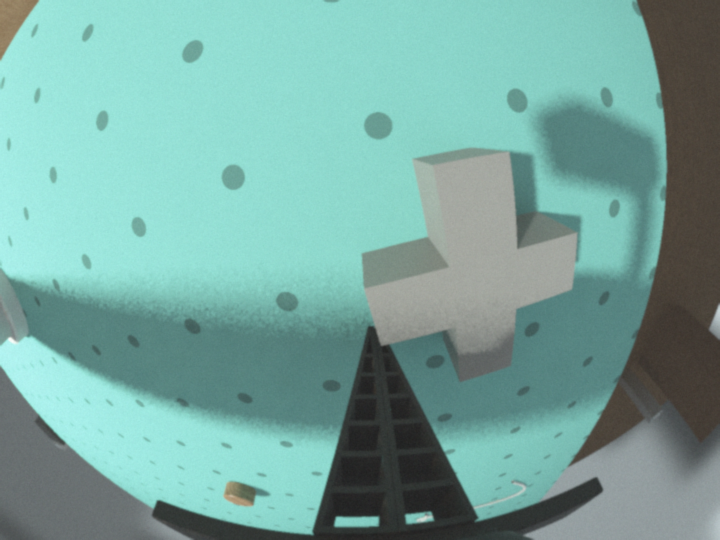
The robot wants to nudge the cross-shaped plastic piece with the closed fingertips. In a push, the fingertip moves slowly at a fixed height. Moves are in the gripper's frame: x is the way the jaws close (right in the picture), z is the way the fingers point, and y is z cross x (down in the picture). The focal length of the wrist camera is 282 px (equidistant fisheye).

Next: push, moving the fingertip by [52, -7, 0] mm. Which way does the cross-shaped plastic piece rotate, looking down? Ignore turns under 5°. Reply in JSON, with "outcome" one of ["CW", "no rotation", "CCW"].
{"outcome": "CCW"}

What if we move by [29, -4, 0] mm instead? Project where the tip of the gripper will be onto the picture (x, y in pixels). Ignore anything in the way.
[434, 328]
